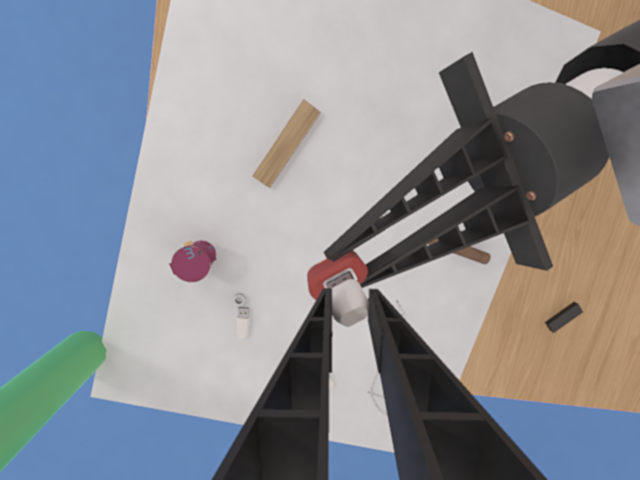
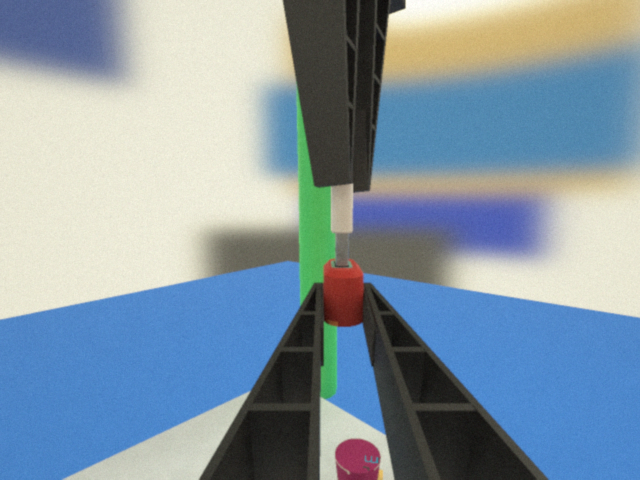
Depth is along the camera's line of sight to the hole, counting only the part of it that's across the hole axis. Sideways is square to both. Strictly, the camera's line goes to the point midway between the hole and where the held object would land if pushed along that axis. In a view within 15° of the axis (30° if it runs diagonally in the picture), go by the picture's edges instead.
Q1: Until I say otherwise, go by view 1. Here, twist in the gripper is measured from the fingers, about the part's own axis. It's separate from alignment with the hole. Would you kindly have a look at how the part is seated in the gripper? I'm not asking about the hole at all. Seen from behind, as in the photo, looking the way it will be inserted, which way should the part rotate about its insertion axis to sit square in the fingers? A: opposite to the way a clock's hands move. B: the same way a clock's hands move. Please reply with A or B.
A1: B
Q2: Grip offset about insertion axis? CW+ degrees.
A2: -28°
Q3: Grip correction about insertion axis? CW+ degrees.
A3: +28°
